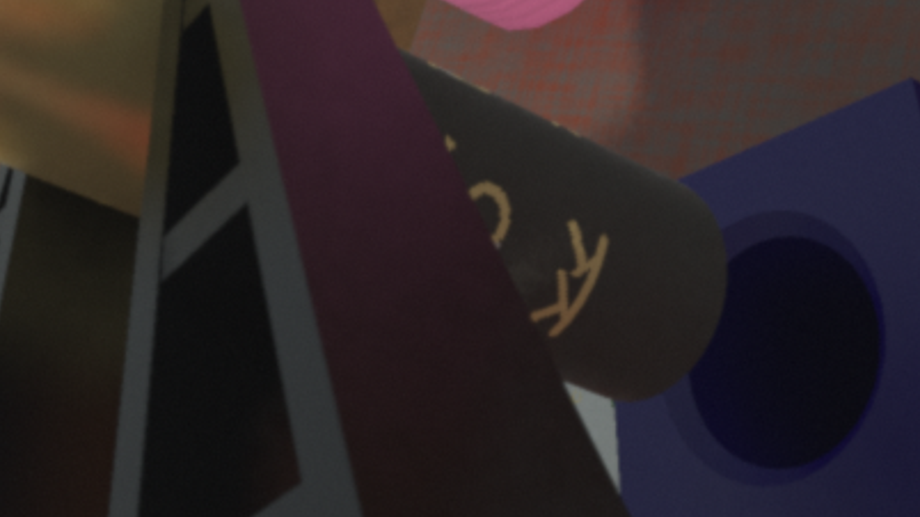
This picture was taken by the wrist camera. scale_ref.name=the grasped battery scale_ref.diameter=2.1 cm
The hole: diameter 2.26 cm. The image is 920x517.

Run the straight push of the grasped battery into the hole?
Yes. It's lined up and straight, so slide it straight in.
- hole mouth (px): (763, 341)
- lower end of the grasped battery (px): (640, 287)
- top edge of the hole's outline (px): (800, 233)
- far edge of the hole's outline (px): (682, 306)
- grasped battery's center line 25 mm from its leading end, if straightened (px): (431, 196)
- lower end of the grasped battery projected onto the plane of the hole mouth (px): (761, 340)
